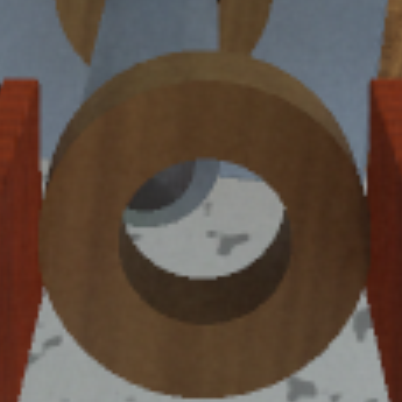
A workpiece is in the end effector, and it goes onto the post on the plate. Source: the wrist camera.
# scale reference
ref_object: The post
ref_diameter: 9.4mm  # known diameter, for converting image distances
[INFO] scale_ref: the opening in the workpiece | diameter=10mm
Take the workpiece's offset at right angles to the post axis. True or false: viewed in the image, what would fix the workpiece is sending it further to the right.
False
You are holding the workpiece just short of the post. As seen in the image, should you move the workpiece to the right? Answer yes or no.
No
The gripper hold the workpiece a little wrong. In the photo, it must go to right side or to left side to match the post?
Left side
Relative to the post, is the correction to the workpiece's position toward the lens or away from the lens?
Toward the lens
